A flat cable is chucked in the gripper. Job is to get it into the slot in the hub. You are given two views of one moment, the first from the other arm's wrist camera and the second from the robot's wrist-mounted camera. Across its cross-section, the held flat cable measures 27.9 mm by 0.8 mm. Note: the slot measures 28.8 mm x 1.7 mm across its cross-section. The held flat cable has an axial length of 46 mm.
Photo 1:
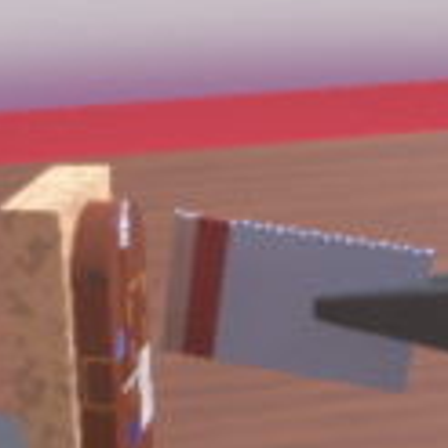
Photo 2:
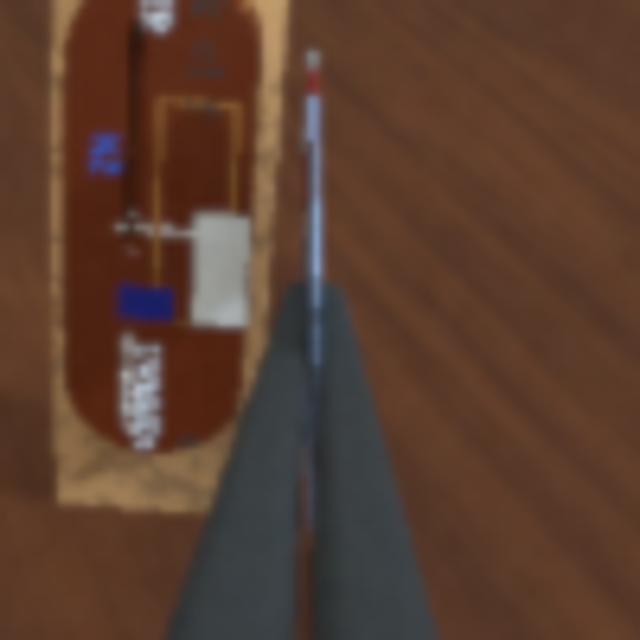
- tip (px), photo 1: (168, 283)
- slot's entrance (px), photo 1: (125, 325)
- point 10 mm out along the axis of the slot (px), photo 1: (182, 328)
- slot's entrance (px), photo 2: (133, 140)
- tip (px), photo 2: (307, 157)
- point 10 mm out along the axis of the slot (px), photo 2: (121, 176)
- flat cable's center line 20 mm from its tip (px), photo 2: (309, 260)
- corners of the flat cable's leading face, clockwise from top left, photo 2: (308, 53), (315, 53), (307, 253), (300, 253)
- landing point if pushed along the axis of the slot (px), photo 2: (308, 148)
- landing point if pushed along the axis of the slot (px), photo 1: (155, 282)
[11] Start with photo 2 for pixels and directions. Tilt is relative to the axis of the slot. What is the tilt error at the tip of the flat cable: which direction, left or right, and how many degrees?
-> Left, 3°
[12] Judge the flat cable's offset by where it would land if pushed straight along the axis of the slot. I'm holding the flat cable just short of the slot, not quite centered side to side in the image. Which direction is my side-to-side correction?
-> Leftward.
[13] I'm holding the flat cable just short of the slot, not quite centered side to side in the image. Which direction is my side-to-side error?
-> Rightward.
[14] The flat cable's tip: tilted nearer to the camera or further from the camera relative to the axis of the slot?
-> nearer
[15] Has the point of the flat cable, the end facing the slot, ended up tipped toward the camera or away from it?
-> Toward the camera
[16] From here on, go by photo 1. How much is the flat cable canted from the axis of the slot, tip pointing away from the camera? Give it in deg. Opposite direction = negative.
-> -5
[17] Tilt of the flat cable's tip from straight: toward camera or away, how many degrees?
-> Toward, 5°
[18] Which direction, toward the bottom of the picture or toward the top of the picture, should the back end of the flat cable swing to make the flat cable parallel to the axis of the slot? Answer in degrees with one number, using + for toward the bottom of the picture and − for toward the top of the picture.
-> -6
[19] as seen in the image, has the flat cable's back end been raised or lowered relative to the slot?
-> it's been lowered.
